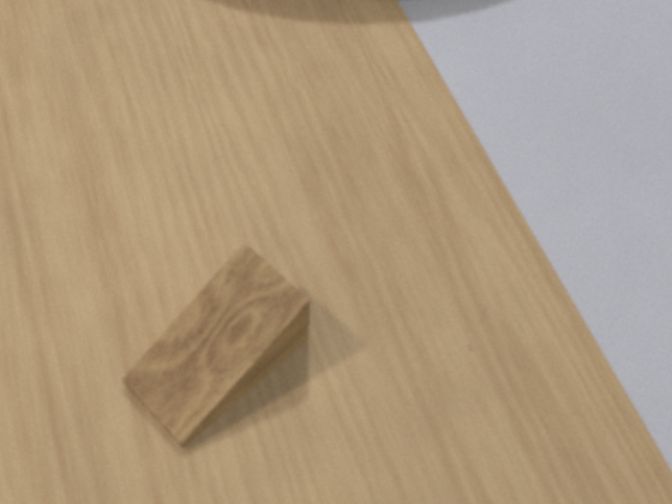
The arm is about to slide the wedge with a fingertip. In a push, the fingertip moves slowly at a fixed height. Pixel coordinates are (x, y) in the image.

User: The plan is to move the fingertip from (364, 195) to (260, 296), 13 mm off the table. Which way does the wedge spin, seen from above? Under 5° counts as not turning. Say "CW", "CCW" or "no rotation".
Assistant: no rotation
